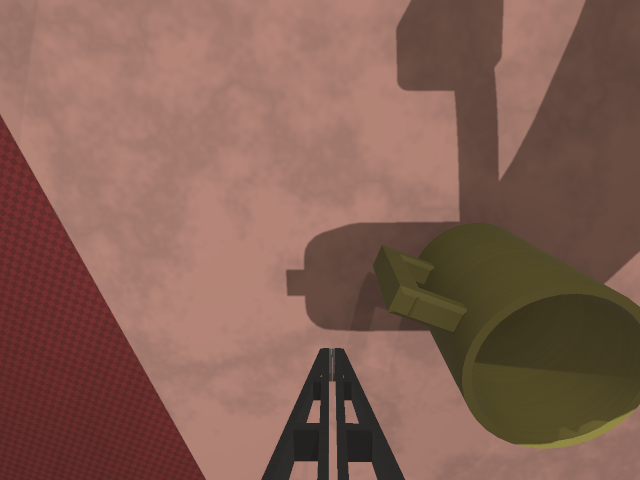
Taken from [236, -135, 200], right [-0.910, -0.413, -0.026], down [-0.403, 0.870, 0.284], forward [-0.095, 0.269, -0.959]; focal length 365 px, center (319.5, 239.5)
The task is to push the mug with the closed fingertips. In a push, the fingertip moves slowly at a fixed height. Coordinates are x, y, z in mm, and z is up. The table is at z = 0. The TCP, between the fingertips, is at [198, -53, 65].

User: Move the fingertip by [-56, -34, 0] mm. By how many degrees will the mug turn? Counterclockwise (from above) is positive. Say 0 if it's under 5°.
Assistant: 0
